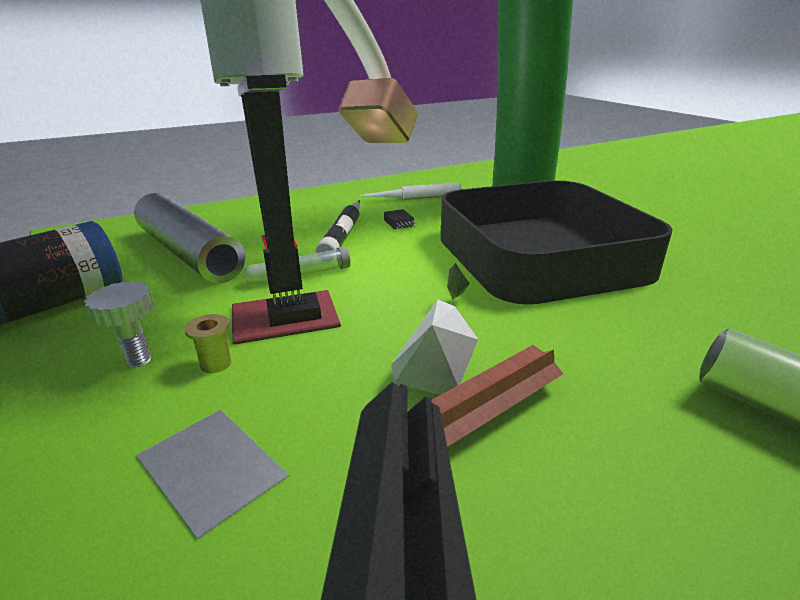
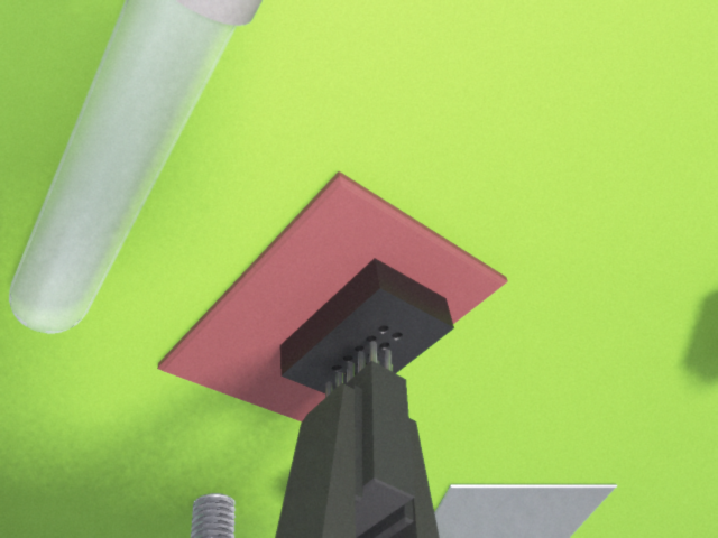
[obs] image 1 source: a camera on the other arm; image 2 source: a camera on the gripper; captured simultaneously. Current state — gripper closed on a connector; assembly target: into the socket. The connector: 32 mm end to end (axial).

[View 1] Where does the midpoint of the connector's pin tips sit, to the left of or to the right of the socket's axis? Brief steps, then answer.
Tip at (287, 300), socket at (292, 303)
Gap along the axis ≈ 2.0 mm
Pushed straight in, it lands at (287, 303)
Its miss has a component of 4.9 px to the left
Scale that way ≈ 1.73 px/mm
Offset = 4.9 / 1.73 = 2.8 mm
=> Left
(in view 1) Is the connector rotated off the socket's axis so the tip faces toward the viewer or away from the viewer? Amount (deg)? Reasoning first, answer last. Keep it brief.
If it were straight, the connector would be seen about 61° from end-on
It's seen about 69° from end-on
Its rear end leans 69 - 61 = 8° away from the viewer, so its tip points toward the viewer
=> 8° toward
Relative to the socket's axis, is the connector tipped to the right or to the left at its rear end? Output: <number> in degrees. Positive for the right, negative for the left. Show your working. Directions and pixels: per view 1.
Tip at (287, 300)
10 mm back along its center line: (285, 284)
If it were straight, that would be at (285, 285)
The difference has a component of 0.0 px to the left
At about 1.77 px/mm, that's 0.0 / 1.77 = 0.0 mm
Its rear end leans asin(0.0 / 10) = 0° that way
=> 0
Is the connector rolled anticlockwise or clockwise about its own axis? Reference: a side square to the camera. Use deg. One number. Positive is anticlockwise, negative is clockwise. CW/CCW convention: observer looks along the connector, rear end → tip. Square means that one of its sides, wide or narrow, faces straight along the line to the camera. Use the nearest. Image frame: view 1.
4
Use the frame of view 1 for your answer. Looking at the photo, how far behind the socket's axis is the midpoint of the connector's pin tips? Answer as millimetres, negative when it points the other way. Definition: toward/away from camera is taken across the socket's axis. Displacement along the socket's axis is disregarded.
0.0
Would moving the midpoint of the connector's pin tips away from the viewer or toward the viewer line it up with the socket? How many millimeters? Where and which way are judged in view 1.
0.0 mm
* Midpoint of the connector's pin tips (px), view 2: (357, 368)
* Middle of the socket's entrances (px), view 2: (366, 352)
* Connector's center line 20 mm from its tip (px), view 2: (357, 454)
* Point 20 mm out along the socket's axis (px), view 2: (379, 442)
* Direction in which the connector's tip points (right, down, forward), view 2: [0.00, -0.63, 0.78]
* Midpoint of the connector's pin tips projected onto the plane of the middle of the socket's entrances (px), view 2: (356, 360)
